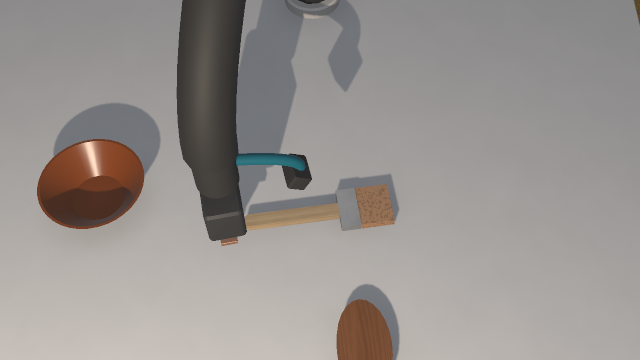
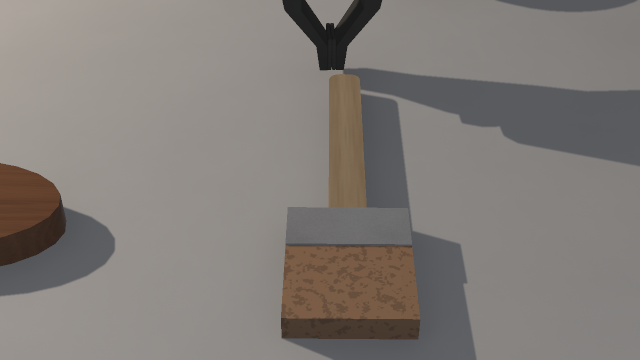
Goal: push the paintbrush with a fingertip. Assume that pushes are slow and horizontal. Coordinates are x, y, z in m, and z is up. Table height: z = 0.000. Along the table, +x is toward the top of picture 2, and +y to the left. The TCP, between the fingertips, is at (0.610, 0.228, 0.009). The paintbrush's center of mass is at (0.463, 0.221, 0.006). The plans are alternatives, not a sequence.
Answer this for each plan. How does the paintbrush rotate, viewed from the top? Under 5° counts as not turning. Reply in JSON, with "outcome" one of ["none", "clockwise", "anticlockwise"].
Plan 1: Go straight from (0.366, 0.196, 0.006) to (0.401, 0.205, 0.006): {"outcome": "none"}
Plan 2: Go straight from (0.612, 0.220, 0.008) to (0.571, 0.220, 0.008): {"outcome": "none"}
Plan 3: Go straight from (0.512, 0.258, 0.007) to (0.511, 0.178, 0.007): {"outcome": "clockwise"}
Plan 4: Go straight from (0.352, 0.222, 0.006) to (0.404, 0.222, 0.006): {"outcome": "none"}
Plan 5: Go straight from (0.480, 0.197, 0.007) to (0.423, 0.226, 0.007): {"outcome": "clockwise"}
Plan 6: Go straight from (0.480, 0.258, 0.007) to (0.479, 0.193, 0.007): {"outcome": "clockwise"}
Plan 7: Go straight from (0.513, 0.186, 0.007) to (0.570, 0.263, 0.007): {"outcome": "anticlockwise"}
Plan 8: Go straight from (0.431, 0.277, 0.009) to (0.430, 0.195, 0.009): {"outcome": "anticlockwise"}
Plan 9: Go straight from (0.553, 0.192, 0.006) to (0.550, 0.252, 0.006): {"outcome": "anticlockwise"}
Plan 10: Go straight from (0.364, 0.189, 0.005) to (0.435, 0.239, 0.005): {"outcome": "clockwise"}
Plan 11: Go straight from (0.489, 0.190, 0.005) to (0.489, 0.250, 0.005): {"outcome": "anticlockwise"}
